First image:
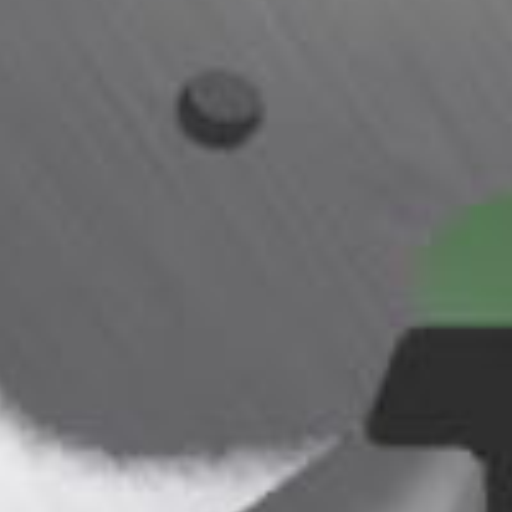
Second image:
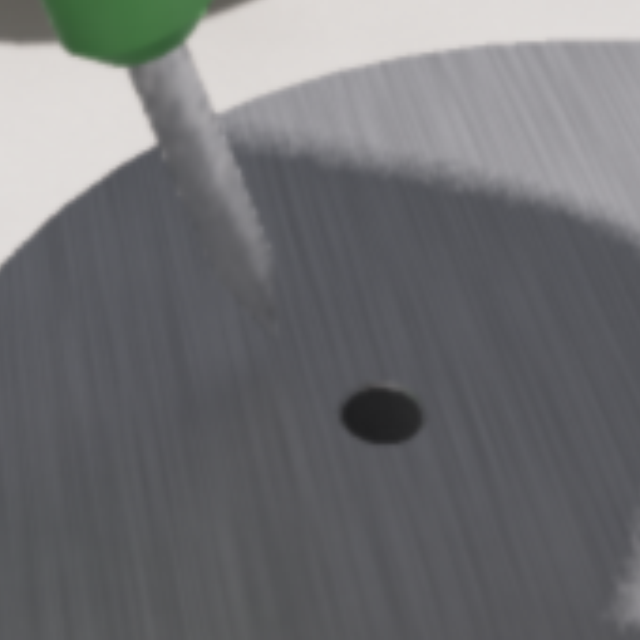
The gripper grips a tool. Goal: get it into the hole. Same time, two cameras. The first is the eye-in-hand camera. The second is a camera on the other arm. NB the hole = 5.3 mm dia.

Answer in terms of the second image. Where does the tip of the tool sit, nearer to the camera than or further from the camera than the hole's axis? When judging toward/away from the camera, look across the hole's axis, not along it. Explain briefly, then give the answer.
The second image: leading end at (274, 335), hole at (382, 412)
The first image: leading end at (350, 156), hole at (218, 112)
Let g be the gap along the axis, d the offset away from the second image's camera, and s the offset to the right in the second image
s ≈ -7.4 mm
In the second image it looks 4.7 mm out along the axis: 0.71 g + 0.71 d + 0.03 s = 4.7
In the first image it looks 9.0 mm across the axis (right is positive): 0.61 d - 0.8 s = 9.0
Solving: g = 1.9 mm, d = 5.0 mm
Final answer: further
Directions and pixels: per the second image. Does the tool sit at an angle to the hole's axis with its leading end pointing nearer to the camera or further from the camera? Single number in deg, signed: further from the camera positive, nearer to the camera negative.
-7
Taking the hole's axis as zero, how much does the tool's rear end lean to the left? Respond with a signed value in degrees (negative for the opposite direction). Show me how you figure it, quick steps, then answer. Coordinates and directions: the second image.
Leading end at (274, 335)
20 mm back along its center line: (170, 90)
If it were straight, that would be at (275, 98)
The difference has a component of 108.0 px to the left
At about 15.96 px/mm, that's 108.0 / 15.96 = 6.8 mm
Its rear end leans asin(6.8 / 20) = 20° that way, so its leading end points to the right
Final answer: 20
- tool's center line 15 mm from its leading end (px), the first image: (430, 224)
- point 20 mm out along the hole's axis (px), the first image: (184, 208)
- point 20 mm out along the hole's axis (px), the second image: (394, 176)
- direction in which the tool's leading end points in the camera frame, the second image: [0.36, 0.82, 0.45]
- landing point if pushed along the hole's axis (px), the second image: (273, 353)
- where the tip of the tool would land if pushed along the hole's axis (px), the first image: (351, 149)
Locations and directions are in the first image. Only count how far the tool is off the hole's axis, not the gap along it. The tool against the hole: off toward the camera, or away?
away
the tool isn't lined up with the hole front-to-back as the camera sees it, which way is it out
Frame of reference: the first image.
back, away from the camera
